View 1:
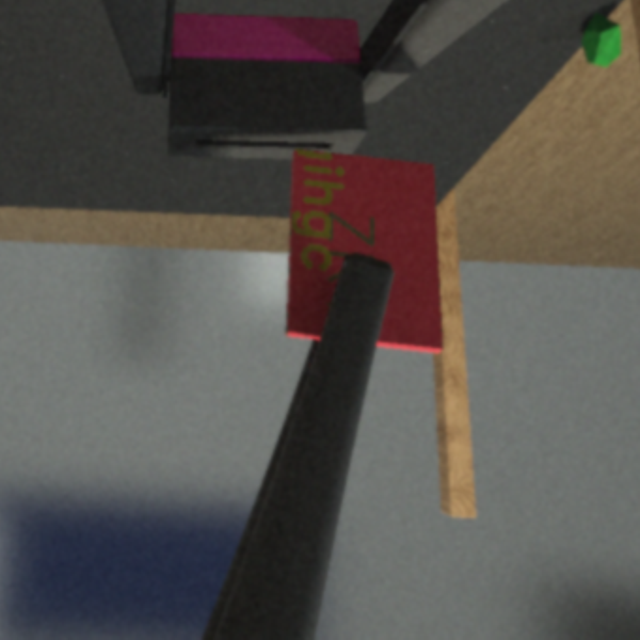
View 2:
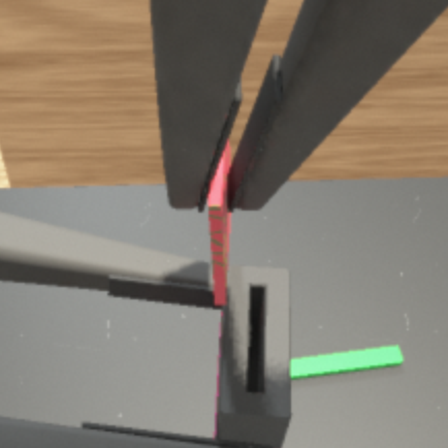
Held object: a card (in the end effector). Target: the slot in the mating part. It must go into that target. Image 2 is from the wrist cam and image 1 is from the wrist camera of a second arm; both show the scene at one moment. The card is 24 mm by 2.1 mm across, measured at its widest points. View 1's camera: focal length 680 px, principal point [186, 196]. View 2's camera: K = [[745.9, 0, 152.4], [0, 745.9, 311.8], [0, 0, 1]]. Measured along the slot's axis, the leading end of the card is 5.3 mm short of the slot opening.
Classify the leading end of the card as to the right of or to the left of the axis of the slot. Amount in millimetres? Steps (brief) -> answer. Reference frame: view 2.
Leading end at [223, 254], slot at [256, 336]
Gap along the axis ≈ 5.3 mm
Pushed straight in, it lands at [221, 269]
Its miss has a component of 43.3 px to the left
Scale that way ≈ 4.94 px/mm
Offset = 43.3 / 4.94 = 8.8 mm
Answer: Left, 8.8 mm
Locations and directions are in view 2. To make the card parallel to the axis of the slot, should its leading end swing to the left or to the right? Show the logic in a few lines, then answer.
Leading end at [223, 254]
20 mm back along its center line: [220, 192]
If it were straight, that would be at [229, 185]
The difference has a component of 8.0 px to the left
At about 5.52 px/mm, that's 8.0 / 5.52 = 1.4 mm
Its tail end leans asin(1.4 / 20) = 4° that way, so its leading end points to the right
Answer: Left
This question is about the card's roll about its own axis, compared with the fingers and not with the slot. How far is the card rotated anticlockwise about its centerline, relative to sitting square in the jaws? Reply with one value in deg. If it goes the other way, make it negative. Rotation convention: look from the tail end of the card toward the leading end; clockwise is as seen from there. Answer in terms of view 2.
-7
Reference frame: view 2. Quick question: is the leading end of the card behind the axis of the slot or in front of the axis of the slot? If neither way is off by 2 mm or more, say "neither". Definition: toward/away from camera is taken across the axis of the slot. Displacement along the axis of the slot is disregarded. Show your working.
View 2: leading end at [223, 254], slot at [256, 336]
View 1: leading end at [362, 158], slot at [263, 145]
Let g be the gap along the axis, d the offset away from view 2's camera, and s the offset to the right in view 2
s ≈ -8.8 mm
In view 2 it looks 15.3 mm out along the axis: 0.55 g + 0.84 d + 0.05 s = 15.3
In view 1 it looks 3.0 mm out along the axis: 0.92 g + 0.09 d + 0.38 s = 3.0
Solving: g = 5.4 mm, d = 15.2 mm
Answer: Behind
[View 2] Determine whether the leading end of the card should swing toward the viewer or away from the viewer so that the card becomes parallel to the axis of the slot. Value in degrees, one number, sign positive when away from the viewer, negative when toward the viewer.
-6
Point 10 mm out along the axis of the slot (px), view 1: [265, 196]
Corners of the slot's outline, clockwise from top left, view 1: [196, 140], [332, 143], [328, 150], [195, 146]
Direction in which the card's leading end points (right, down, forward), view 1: [0.10, -0.91, 0.40]
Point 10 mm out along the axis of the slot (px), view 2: [261, 307]
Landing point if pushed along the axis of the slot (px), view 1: [360, 130]
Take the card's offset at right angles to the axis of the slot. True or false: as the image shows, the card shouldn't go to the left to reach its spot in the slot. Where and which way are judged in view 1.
False
